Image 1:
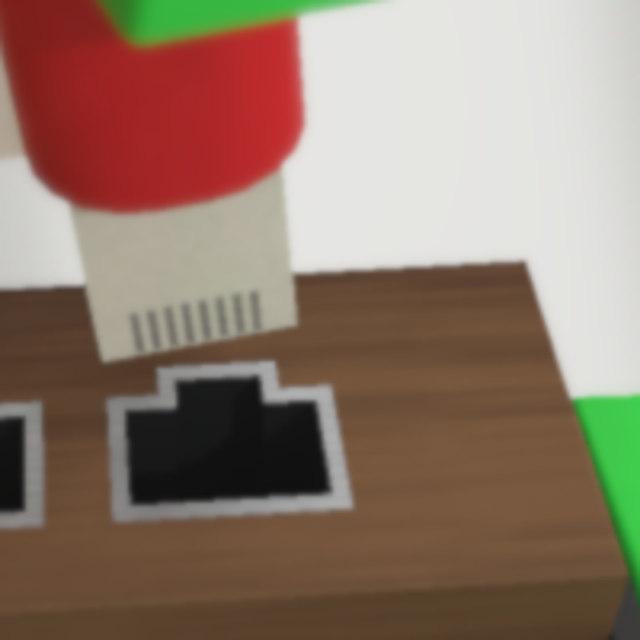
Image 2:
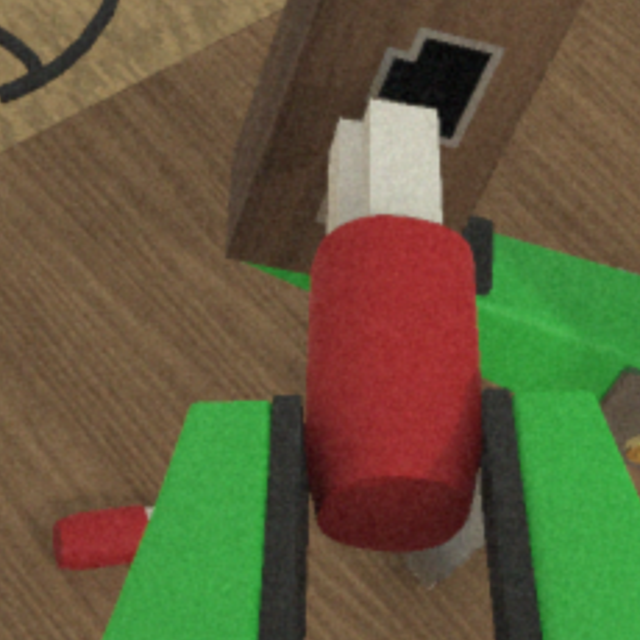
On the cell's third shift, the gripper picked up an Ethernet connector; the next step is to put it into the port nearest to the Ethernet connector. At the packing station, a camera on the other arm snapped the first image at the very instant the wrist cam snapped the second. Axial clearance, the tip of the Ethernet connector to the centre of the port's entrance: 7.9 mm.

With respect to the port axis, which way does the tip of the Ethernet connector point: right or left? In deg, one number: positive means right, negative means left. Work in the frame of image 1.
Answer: 5.7
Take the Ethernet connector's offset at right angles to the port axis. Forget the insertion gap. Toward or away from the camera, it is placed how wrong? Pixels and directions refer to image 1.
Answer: Too far away from the camera
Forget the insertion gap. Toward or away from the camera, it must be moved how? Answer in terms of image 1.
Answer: Toward the camera
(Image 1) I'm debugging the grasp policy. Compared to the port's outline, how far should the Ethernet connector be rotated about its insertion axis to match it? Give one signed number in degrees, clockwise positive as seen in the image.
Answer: 5.0°
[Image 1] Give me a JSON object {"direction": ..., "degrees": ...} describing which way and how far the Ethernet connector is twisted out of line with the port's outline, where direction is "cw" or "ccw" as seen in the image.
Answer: {"direction": "ccw", "degrees": 5.0}
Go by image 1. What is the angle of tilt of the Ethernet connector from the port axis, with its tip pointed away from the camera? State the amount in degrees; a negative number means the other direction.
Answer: 1.0
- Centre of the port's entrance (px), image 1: (225, 451)
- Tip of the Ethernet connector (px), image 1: (191, 304)
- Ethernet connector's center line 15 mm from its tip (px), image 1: (162, 122)
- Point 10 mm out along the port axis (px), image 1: (227, 344)
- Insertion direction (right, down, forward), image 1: [0.03, 0.75, 0.66]
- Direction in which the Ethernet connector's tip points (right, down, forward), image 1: [0.13, 0.74, 0.66]
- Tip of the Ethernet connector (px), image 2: (389, 142)
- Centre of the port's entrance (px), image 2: (438, 89)
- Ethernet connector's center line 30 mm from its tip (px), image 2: (392, 408)
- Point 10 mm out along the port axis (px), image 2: (445, 155)
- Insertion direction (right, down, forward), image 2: [-0.02, -0.66, 0.75]
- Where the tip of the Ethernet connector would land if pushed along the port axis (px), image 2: (386, 90)
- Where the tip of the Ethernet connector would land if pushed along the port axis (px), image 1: (191, 387)
